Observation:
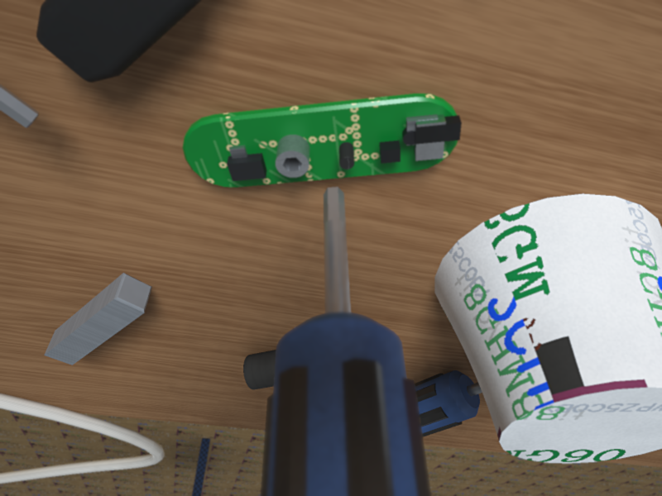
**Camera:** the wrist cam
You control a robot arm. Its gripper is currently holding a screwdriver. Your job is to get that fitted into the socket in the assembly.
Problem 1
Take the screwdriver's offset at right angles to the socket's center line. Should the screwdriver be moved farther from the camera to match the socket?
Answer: Yes
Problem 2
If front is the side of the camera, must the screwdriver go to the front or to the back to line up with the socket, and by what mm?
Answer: To the back, 3.0 mm.
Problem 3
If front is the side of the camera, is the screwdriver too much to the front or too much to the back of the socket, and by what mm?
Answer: Too much to the front, 3.0 mm.
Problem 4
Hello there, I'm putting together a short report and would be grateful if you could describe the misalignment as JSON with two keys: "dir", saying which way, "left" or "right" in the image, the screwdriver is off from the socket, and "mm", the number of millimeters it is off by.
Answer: {"dir": "right", "mm": 9.5}
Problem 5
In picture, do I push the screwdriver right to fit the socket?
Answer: No
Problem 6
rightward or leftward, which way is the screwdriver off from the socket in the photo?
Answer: rightward
